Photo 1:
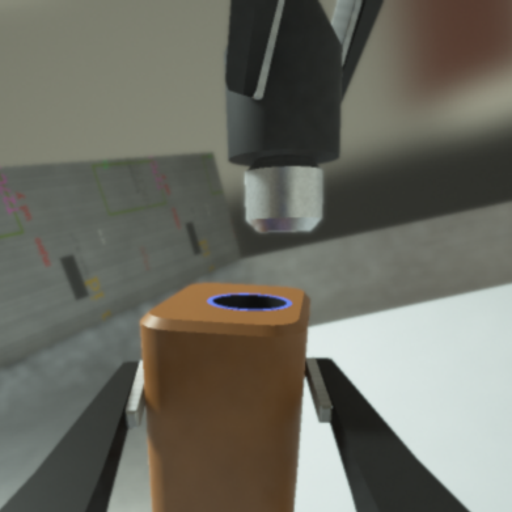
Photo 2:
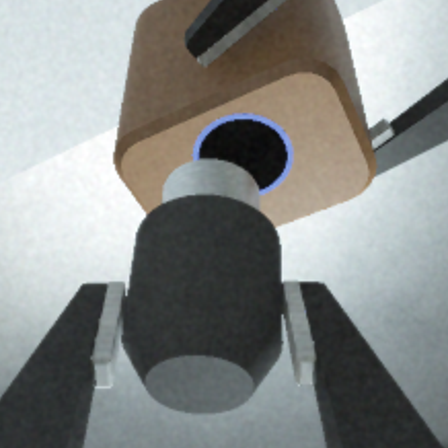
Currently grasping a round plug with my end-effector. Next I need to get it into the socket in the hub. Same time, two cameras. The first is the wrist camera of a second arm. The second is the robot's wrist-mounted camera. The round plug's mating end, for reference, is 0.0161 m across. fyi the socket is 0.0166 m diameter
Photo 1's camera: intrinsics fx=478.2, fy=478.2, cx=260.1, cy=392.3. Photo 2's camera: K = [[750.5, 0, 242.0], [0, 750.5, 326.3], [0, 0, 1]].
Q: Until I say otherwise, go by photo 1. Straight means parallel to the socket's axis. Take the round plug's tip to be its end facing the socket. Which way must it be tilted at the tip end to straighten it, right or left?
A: left

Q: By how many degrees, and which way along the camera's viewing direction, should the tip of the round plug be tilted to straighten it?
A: 4° away from the camera

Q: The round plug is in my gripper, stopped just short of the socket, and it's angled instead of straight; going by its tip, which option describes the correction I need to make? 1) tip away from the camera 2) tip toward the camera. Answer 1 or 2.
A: 1

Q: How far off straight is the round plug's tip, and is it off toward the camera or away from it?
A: 4°, toward the camera

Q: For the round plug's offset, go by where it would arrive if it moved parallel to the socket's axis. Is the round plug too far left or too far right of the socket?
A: right

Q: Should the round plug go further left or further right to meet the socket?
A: left

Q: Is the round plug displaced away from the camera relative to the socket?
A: Yes

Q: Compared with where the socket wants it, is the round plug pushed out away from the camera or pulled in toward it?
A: Pushed out
